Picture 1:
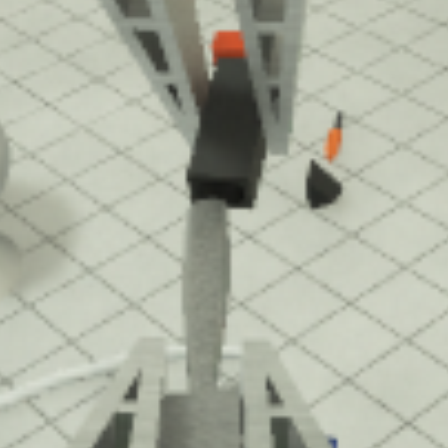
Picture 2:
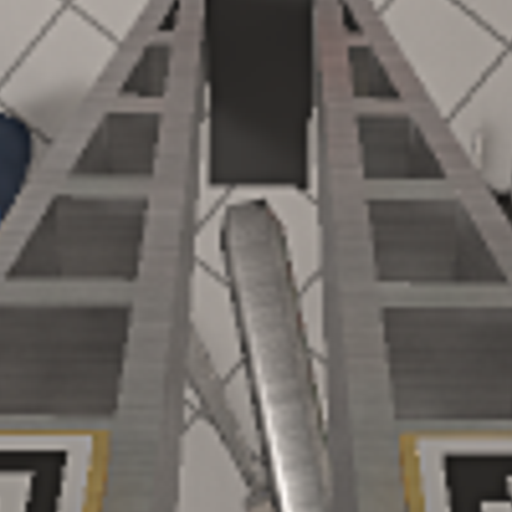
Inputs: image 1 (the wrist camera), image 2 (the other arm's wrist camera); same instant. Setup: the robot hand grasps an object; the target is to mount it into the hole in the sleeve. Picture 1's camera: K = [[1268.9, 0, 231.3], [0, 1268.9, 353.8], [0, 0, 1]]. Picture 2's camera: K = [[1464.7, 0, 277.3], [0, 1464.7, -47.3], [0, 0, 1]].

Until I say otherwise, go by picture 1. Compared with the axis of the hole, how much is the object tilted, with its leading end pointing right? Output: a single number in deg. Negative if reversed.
-4

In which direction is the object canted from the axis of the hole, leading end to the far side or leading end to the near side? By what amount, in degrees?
31° to the far side

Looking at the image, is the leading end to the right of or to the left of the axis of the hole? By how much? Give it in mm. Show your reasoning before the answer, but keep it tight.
Leading end at (207, 205), hole at (220, 192)
Gap along the axis ≈ 4.2 mm
Pushed straight in, it lands at (211, 190)
Its miss has a component of 8.6 px left
Scale that way ≈ 4.85 px/mm
Offset = 8.6 / 4.85 = 1.8 mm
=> 1.8 mm left

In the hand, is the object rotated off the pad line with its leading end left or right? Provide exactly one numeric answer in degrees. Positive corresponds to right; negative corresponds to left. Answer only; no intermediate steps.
0
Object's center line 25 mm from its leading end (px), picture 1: (206, 249)
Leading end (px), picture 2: (244, 202)
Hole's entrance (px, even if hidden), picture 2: (258, 172)
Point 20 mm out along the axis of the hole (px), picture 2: (256, 306)
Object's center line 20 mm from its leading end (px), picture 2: (276, 355)
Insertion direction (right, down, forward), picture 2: [0.01, -0.96, -0.29]
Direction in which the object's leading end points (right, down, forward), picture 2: [-0.21, -0.96, 0.20]
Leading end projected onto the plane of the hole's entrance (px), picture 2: (245, 173)

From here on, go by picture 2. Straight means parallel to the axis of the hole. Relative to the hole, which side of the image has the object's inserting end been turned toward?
Left
